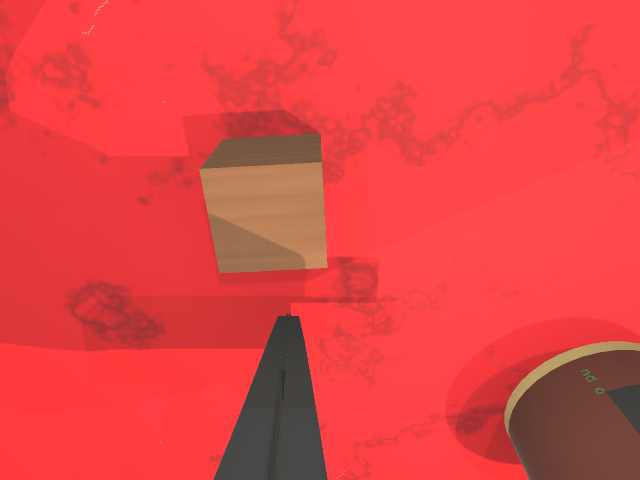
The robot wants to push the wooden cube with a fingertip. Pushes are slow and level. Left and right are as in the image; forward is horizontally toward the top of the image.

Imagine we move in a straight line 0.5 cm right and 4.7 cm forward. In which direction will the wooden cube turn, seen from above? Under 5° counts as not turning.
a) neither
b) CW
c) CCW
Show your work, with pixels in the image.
The push goes from (289, 329) to (301, 209).
In the image, it goes mostly up.
The center of mass is at (272, 199). Projected to the push's height, it's at (274, 192).
The push's line passes right of the center of mass.
Pushing up, right of the center of mass, turns it counterclockwise.
Answer: c

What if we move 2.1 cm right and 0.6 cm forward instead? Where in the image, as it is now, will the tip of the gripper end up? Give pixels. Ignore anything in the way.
(348, 315)

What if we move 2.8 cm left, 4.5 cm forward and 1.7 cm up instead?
(180, 241)

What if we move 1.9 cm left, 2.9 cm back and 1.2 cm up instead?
(238, 411)

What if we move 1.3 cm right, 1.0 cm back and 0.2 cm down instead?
(324, 346)
